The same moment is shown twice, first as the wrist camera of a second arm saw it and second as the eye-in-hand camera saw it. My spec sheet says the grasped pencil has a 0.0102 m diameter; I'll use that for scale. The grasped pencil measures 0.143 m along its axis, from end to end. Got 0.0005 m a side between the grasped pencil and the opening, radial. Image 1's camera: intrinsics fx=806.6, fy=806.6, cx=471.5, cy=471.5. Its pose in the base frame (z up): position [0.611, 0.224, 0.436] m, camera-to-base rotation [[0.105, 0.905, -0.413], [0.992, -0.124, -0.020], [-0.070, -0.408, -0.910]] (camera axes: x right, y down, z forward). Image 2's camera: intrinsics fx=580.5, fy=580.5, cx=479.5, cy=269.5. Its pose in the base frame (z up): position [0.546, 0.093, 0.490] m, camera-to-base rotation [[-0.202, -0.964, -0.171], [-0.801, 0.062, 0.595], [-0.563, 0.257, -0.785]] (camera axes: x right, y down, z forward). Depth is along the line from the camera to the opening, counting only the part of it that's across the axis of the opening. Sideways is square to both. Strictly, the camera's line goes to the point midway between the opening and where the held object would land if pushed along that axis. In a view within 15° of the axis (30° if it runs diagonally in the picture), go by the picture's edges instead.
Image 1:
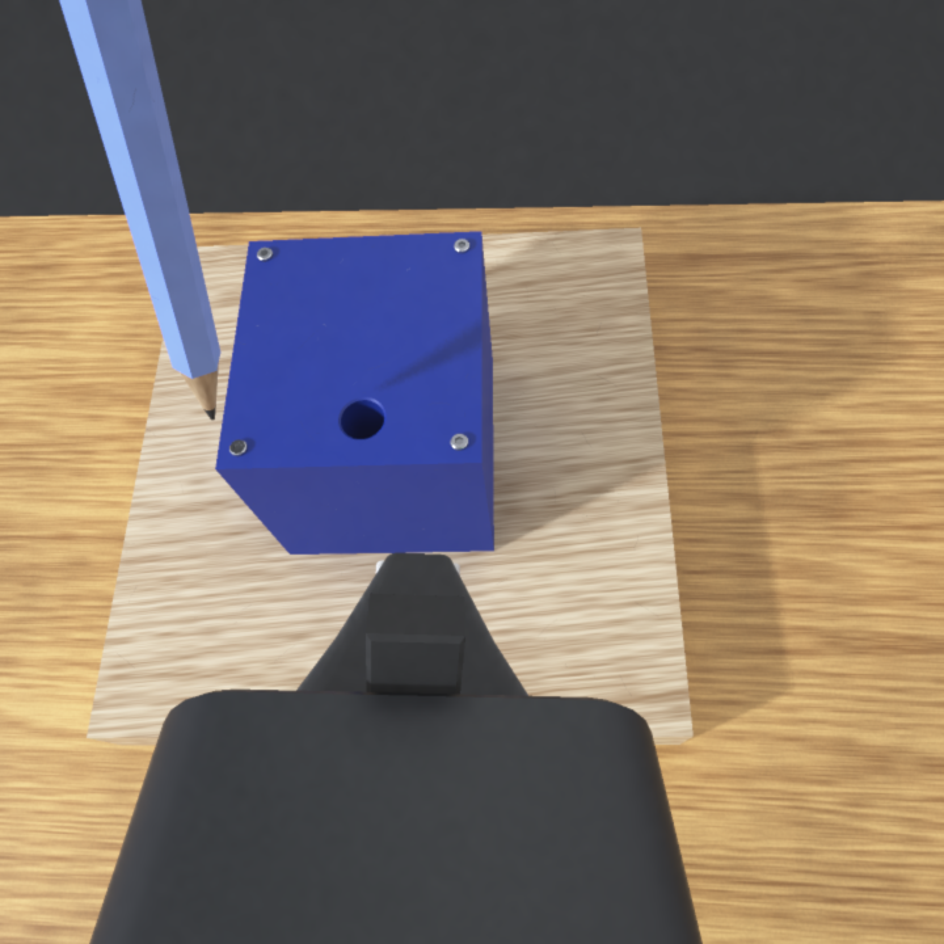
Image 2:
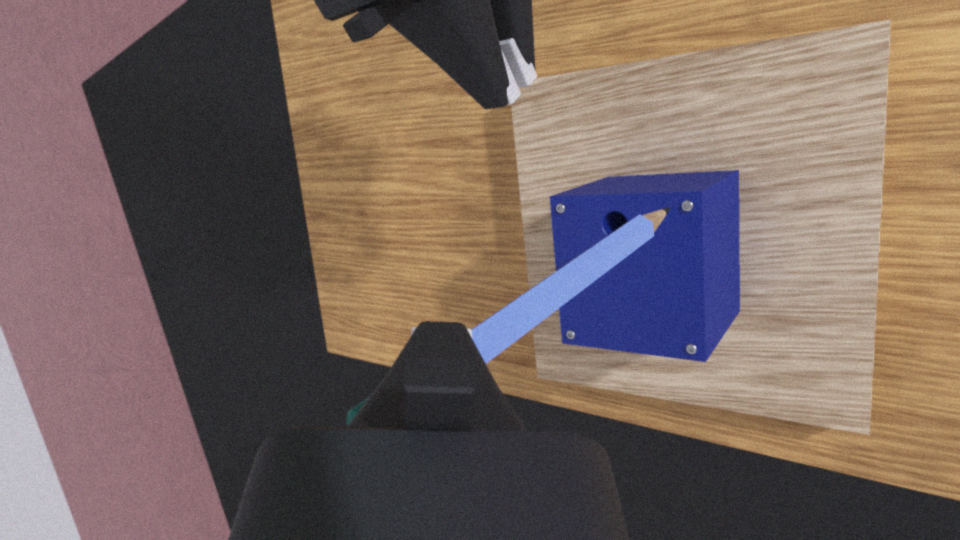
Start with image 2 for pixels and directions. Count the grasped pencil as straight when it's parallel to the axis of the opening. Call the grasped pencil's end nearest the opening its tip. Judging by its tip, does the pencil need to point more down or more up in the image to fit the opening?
down
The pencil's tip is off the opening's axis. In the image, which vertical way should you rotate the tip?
Down
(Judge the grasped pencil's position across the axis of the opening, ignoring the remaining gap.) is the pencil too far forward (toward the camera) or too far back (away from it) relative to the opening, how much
too far forward, 31.1 mm
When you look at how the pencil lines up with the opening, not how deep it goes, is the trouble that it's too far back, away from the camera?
No
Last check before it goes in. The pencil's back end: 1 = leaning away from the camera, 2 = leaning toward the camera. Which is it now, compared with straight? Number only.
1
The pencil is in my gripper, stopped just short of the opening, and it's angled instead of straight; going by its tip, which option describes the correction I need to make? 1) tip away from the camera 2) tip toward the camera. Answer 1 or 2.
1
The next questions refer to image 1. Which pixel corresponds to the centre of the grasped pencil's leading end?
(212, 418)
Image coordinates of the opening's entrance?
(362, 418)
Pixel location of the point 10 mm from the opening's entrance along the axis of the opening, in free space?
(354, 399)
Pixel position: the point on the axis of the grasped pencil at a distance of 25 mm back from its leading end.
(192, 343)
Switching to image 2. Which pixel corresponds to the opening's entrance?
(614, 224)
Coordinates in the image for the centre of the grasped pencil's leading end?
(668, 208)
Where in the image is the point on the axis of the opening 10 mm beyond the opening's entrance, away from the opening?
(605, 229)
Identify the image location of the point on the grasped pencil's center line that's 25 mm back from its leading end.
(634, 233)
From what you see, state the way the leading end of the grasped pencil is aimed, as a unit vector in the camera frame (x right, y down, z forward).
[0.67, -0.40, 0.63]
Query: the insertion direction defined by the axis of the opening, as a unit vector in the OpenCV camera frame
[0.56, -0.26, 0.79]
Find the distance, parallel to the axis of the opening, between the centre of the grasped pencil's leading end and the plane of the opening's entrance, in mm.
20.8 mm
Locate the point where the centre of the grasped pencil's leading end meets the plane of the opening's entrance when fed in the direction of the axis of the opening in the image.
(684, 199)
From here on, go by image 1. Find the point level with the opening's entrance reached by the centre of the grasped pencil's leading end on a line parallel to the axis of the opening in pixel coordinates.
(242, 457)
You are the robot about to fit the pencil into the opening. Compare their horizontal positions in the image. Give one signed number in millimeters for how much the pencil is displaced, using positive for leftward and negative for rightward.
+30.7 mm
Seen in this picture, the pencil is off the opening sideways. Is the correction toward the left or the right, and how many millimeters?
Toward the right, 30.7 mm
